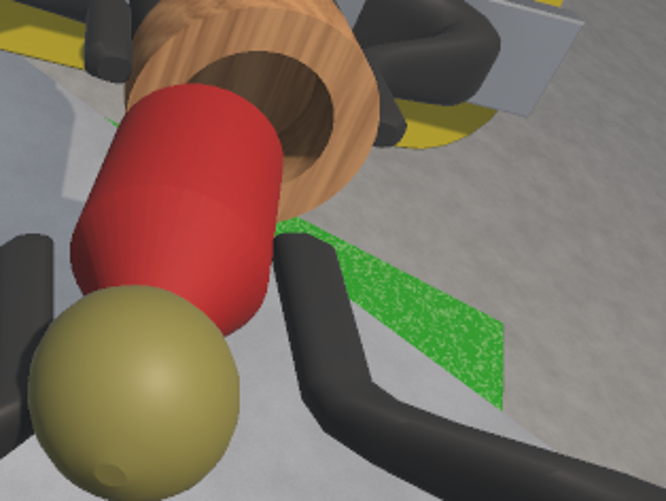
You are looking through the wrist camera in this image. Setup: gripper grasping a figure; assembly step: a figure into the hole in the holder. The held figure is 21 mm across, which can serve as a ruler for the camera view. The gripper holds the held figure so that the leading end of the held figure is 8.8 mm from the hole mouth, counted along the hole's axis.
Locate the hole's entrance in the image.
x=251, y=125
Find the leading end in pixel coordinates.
x=197, y=157
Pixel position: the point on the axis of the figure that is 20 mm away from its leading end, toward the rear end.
x=170, y=255
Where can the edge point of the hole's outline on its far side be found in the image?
x=262, y=190
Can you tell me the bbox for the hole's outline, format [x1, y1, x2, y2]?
[169, 51, 334, 192]
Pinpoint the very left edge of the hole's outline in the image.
x=170, y=140
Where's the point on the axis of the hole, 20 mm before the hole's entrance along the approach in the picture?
x=272, y=212
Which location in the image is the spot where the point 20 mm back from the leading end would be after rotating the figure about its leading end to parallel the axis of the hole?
x=211, y=257
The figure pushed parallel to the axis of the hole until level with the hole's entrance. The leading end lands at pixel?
x=192, y=122
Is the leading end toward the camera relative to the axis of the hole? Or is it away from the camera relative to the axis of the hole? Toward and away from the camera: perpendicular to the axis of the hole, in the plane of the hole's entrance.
toward
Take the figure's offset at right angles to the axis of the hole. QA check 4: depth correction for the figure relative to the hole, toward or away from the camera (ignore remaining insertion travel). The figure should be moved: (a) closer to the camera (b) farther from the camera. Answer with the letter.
b
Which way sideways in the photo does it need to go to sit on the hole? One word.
right
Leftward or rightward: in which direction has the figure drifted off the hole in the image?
Leftward
